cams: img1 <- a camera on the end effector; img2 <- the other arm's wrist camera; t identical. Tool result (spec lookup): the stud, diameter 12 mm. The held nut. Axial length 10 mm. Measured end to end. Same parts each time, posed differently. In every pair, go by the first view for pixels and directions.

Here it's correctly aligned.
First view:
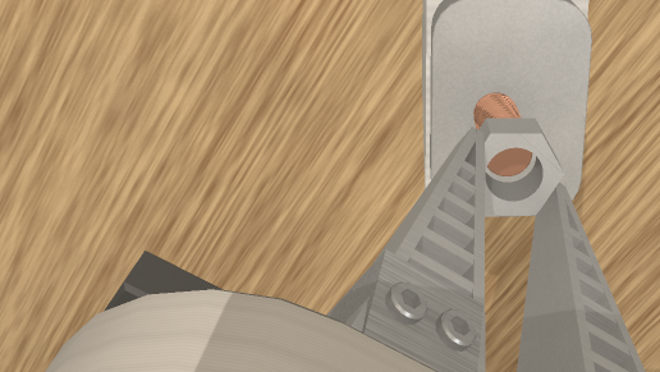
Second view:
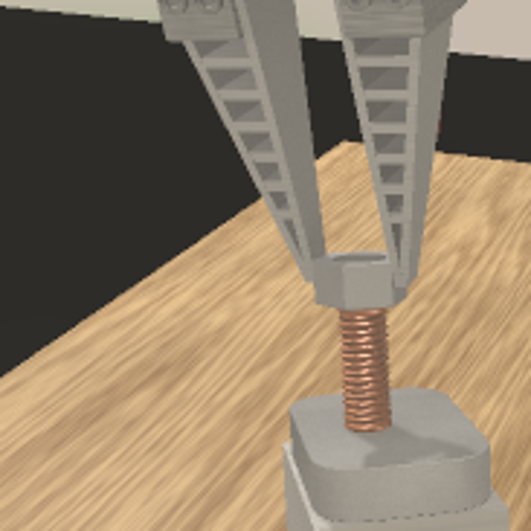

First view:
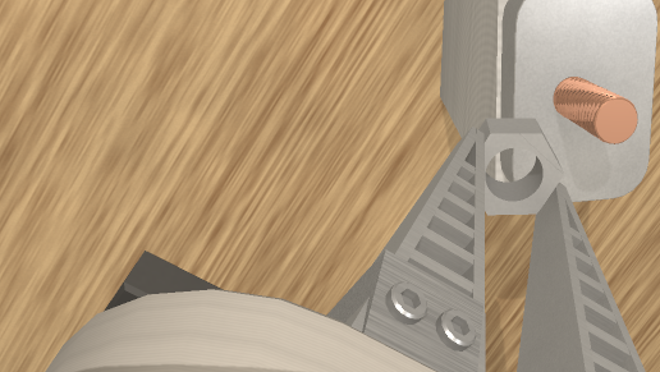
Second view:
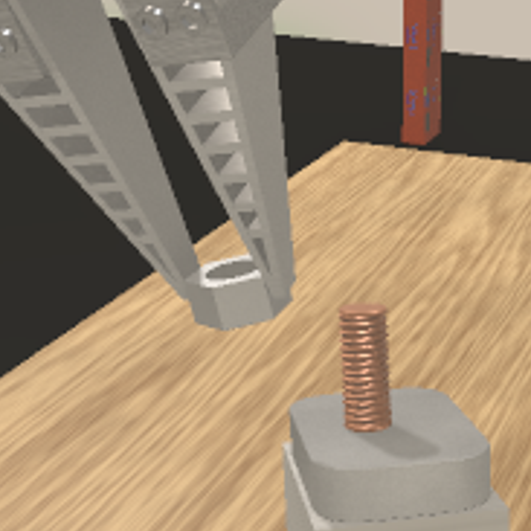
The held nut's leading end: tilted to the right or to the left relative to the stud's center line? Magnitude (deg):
right, 10.1°
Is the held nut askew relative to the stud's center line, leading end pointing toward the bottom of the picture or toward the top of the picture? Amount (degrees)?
up, 5.9°

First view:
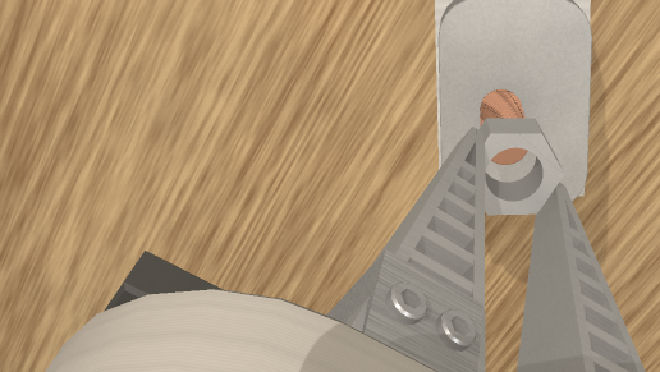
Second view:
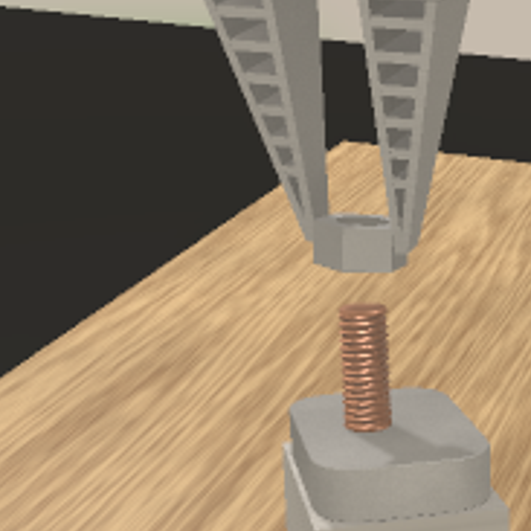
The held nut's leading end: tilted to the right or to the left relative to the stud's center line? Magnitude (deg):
left, 3.5°
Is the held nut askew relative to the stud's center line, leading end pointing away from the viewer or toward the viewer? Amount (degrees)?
toward, 2.9°

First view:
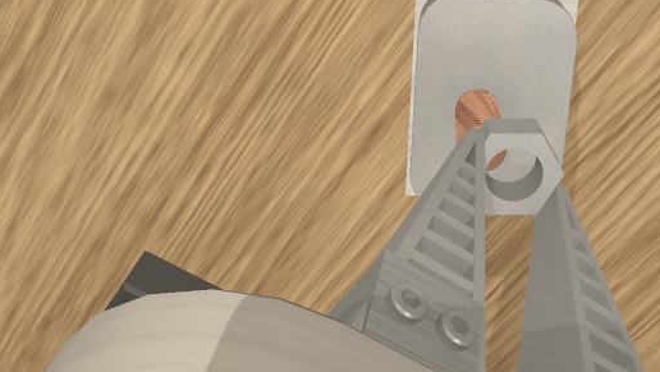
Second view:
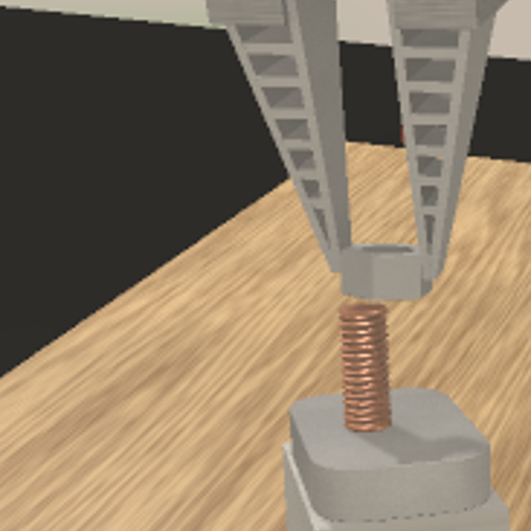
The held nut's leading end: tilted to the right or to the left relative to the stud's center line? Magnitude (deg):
left, 2.3°
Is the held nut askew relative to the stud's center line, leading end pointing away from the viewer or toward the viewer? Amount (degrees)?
toward, 0.6°

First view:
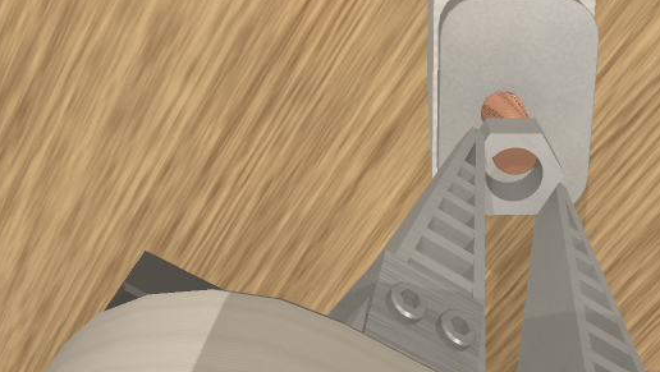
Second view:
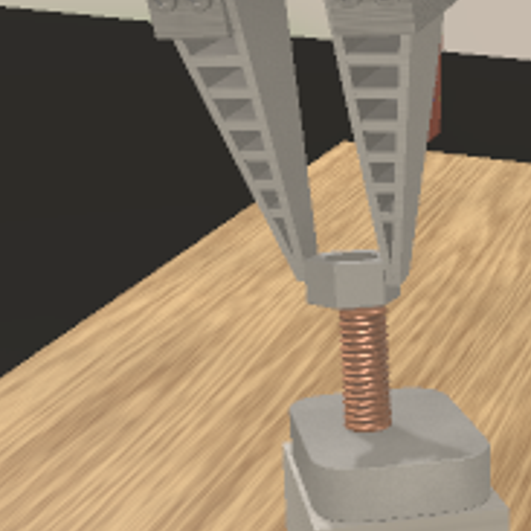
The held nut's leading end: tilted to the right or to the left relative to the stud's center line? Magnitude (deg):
right, 0.4°
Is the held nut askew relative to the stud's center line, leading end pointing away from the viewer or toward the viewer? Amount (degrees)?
away, 0.4°

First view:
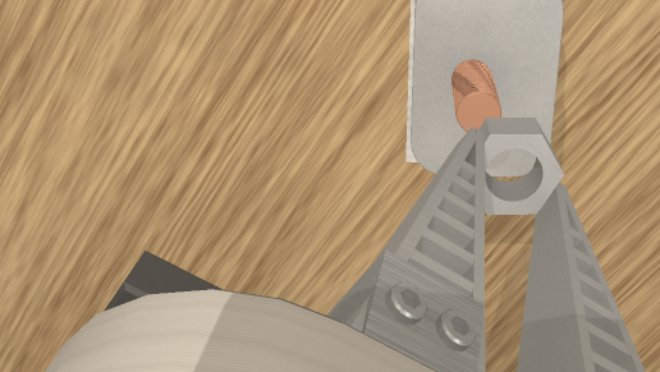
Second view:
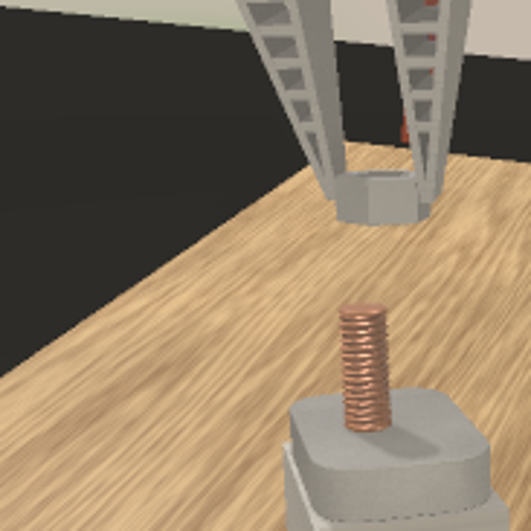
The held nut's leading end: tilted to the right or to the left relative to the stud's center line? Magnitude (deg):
left, 0.4°
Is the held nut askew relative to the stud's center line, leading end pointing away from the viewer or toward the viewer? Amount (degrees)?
toward, 0.4°
